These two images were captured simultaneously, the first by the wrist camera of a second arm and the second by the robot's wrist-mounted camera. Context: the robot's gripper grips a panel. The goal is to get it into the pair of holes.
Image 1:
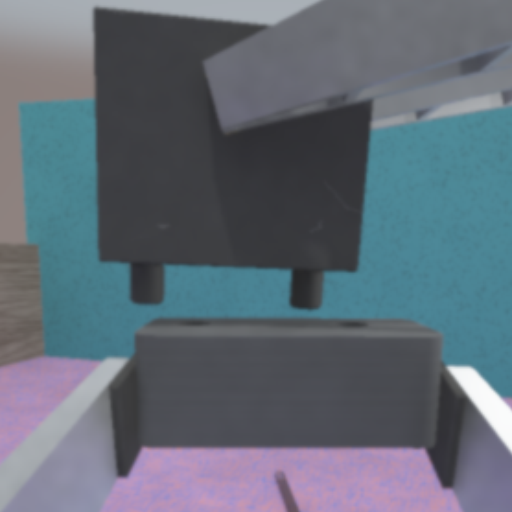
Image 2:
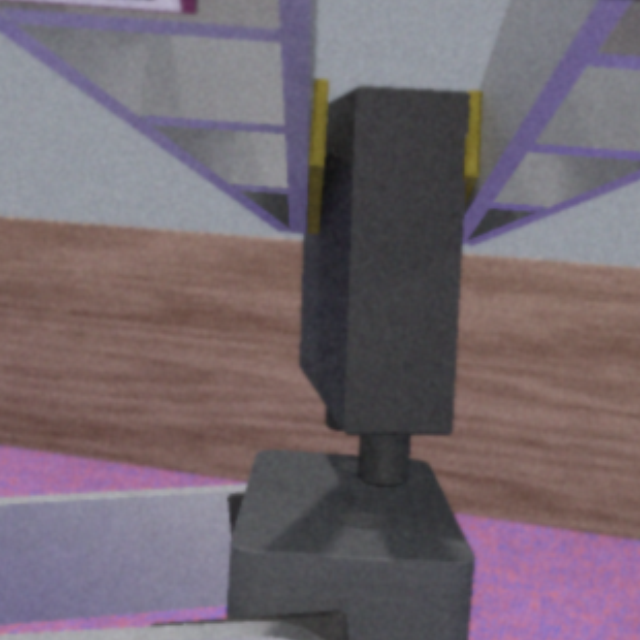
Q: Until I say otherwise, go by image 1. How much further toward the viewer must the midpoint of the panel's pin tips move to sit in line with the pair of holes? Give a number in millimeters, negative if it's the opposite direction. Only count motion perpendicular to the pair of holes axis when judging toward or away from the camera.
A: 0.2

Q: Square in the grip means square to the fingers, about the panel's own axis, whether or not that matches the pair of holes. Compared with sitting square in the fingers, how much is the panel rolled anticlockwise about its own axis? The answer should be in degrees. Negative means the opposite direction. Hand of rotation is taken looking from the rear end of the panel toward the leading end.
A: 7.5

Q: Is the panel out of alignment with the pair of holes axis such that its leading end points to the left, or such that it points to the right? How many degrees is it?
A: Left, 2.4°

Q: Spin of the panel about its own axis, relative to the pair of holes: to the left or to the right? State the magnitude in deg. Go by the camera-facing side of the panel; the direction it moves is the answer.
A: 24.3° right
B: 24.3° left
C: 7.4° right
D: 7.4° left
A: C

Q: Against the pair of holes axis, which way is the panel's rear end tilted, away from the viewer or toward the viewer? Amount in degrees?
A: Toward, 2.0°

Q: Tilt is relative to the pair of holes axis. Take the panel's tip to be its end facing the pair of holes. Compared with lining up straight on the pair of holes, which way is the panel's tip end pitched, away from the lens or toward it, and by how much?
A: Away from the lens, 2.0°

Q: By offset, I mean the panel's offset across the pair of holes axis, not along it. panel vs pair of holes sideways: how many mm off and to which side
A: 8.2 mm, left

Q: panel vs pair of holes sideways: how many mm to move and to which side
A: 8.2 mm, right
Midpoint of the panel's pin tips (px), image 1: [227, 305]
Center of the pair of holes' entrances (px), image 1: [270, 324]
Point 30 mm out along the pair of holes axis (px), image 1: [272, 159]
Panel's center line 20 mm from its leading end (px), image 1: [231, 196]
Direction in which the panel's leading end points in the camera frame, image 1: [-0.05, 0.97, 0.26]
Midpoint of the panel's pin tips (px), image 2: [362, 452]
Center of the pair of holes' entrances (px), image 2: [361, 490]
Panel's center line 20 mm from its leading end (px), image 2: [368, 307]
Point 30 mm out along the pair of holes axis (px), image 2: [378, 259]
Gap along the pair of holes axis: 3.5 mm
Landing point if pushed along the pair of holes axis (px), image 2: [360, 477]
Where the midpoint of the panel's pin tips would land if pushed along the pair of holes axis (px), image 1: [227, 323]

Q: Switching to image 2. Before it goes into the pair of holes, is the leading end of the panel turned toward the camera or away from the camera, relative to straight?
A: away

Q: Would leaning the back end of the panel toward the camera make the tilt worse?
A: Yes
